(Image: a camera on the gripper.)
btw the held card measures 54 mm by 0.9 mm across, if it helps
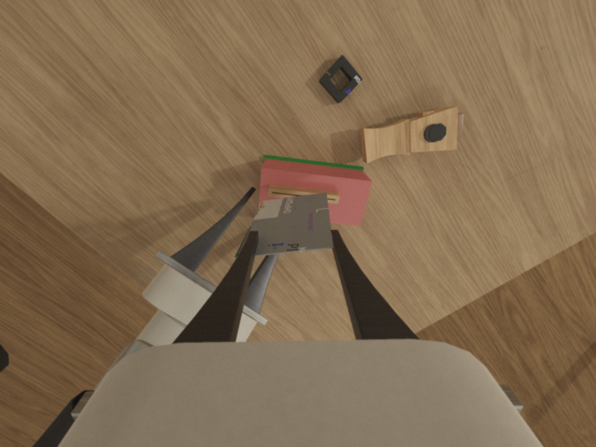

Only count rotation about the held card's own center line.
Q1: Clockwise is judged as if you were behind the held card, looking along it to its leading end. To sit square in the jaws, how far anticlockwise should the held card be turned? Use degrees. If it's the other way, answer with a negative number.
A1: -9
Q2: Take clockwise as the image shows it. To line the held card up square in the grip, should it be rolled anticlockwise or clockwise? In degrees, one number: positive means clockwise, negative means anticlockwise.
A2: 9
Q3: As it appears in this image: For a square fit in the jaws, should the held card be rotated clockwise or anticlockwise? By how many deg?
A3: Clockwise, 9°
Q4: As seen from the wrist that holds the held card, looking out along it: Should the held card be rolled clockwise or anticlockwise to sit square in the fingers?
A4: Clockwise
